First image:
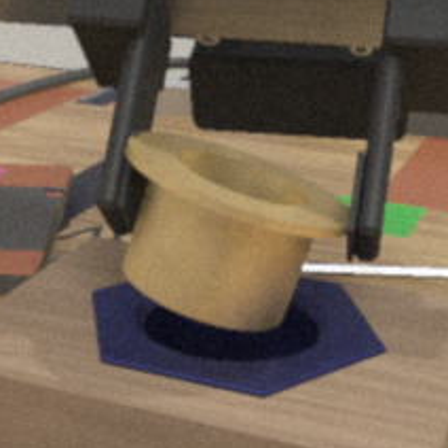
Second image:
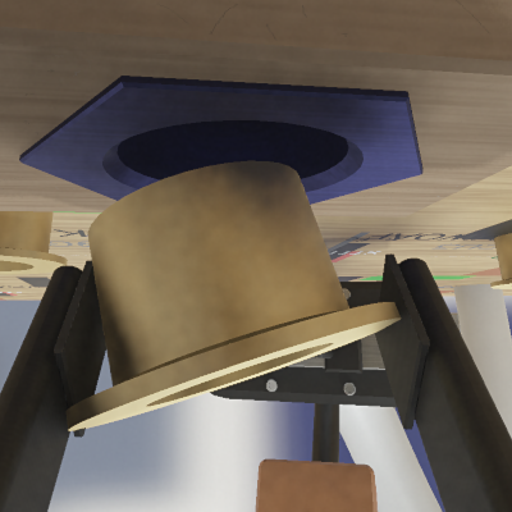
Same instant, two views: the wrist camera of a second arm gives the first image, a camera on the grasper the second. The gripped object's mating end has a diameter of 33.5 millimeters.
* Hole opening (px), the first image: x=231, y=317
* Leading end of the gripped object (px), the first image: x=203, y=289
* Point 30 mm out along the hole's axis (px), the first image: x=239, y=171
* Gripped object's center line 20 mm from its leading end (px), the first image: x=236, y=195
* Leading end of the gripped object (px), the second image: x=198, y=213
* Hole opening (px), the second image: x=233, y=169
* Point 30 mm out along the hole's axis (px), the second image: x=237, y=383
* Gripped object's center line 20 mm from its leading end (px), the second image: x=234, y=346
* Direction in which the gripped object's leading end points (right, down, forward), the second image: [-0.29, -0.84, 0.46]
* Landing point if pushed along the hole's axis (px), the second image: x=198, y=174
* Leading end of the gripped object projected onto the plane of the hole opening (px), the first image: x=202, y=318

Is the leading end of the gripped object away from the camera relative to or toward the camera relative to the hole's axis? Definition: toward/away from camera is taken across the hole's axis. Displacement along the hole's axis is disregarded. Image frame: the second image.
Away

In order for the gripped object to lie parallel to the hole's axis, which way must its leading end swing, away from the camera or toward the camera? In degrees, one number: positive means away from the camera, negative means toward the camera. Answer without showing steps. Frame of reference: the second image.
-6.5

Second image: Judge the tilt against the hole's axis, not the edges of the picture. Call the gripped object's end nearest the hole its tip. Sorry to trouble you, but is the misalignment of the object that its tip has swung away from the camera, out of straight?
Yes

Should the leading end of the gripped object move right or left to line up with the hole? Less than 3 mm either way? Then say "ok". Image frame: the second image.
Right

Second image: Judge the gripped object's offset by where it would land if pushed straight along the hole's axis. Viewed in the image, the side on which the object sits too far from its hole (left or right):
Left

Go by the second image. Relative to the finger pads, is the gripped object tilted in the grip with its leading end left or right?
Left

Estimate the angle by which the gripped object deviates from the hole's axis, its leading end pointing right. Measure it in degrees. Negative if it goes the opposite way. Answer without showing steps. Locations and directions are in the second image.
-15.4

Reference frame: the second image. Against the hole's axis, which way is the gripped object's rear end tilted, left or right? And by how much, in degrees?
Right, 15.4°

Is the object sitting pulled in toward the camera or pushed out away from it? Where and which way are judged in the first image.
Pulled in toward the camera, 1.3 mm.

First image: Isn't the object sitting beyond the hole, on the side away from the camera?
No
